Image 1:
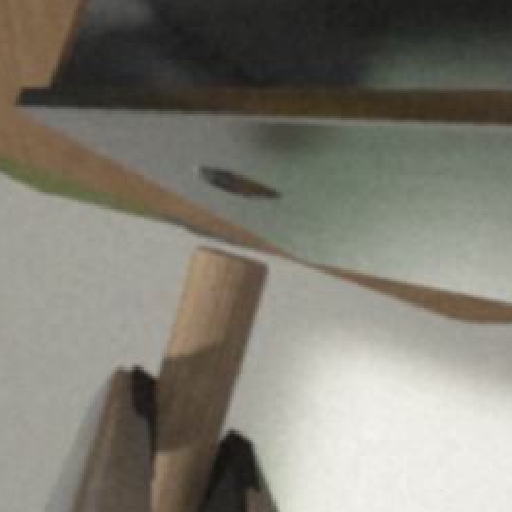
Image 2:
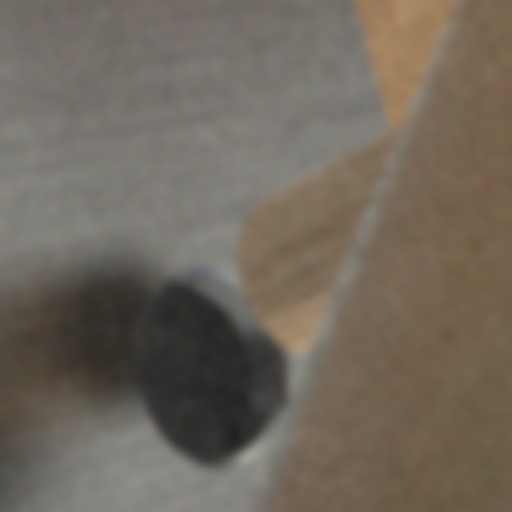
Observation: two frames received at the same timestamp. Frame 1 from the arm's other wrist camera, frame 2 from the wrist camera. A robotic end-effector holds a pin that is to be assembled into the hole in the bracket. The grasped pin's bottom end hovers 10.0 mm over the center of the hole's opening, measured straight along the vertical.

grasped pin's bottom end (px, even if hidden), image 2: (294, 277)
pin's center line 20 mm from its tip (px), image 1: (199, 373)
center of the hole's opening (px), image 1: (239, 186)
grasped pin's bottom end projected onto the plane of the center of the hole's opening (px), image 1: (253, 195)
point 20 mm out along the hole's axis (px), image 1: (198, 306)
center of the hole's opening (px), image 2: (214, 365)
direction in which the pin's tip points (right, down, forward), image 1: [0.27, -0.96, -0.07]
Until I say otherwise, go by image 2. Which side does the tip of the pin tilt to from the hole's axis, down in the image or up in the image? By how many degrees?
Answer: 6 deg down
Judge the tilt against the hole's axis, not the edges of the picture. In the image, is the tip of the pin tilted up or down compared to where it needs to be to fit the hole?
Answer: down
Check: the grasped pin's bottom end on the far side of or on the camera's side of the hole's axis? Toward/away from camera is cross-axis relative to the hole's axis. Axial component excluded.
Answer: far side
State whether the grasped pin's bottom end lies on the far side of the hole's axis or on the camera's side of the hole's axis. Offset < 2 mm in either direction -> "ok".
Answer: ok
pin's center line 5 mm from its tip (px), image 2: (339, 254)
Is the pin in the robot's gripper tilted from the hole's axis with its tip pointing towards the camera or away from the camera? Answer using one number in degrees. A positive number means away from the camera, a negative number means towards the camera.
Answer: -2
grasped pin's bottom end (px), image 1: (233, 254)
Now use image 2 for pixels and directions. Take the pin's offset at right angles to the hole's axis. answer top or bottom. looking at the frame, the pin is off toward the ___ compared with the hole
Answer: top
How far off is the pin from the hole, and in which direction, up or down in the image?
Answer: 4.4 mm up
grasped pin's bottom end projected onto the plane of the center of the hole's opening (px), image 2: (208, 306)
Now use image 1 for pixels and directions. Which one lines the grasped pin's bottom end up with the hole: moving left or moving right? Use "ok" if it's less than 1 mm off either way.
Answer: left
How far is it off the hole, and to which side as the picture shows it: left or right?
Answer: 2.6 mm to the right
